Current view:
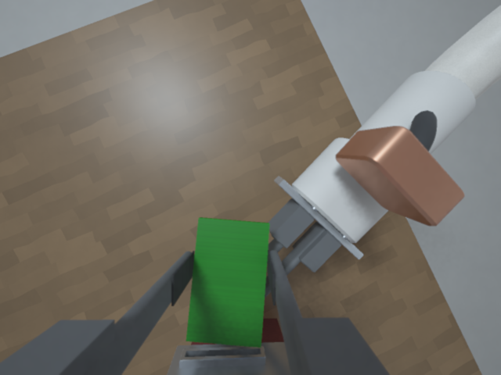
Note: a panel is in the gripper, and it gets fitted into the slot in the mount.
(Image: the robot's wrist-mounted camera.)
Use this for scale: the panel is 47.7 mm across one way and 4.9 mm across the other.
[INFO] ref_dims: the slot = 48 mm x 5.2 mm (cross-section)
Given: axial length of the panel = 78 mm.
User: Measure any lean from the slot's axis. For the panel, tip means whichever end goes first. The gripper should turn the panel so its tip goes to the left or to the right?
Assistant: So the tip goes to the right.
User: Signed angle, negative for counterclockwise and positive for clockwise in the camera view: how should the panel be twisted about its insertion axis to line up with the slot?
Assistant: -5°
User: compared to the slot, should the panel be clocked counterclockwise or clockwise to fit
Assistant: counterclockwise
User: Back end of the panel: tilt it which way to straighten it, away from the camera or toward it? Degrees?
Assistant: Toward the camera, 2°
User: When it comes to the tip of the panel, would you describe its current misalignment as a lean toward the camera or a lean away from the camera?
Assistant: Toward
